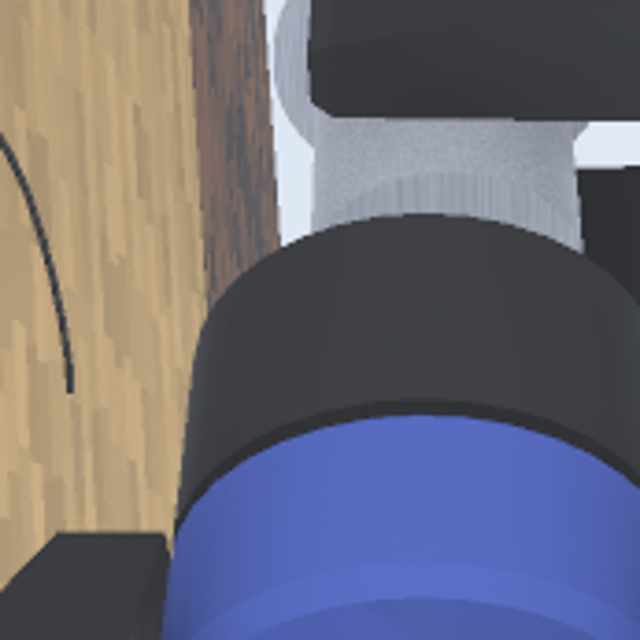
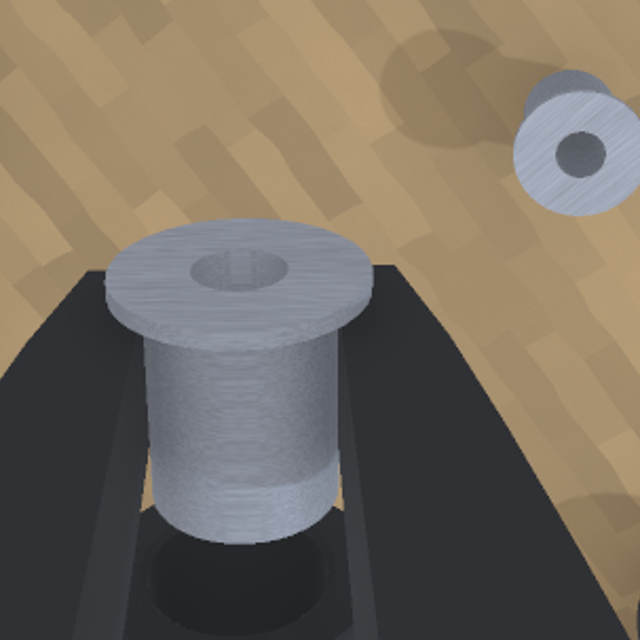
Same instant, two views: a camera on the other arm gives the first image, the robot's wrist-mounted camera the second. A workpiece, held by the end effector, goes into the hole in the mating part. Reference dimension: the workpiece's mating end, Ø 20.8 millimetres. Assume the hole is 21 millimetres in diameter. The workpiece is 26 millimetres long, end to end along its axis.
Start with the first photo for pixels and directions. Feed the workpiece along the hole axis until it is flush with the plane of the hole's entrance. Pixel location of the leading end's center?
(446,390)

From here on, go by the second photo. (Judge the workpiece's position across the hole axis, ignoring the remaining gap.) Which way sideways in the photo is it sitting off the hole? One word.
right

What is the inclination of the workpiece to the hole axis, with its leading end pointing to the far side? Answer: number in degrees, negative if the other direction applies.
-1

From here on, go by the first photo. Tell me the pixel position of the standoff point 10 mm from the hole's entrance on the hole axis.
(427,280)

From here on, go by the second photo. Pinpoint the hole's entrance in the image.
(237,566)

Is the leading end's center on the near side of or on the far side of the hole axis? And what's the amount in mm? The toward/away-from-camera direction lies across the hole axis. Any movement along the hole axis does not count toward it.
Near side, 1.4 mm

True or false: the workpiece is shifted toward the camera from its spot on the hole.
True

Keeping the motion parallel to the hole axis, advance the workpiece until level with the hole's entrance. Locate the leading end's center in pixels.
(248,574)

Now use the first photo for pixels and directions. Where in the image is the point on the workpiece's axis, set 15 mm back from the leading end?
(443,143)

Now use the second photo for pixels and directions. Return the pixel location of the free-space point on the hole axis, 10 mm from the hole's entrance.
(235,493)

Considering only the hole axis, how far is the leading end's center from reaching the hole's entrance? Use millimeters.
12.0 mm

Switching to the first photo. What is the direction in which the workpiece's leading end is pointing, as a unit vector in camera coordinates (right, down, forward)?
[0.03, 0.69, -0.72]

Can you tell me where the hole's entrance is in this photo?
(426,378)

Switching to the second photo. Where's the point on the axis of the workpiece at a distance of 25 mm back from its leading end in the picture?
(239,281)

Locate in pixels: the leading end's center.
(245,485)

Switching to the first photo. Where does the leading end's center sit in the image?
(447,274)
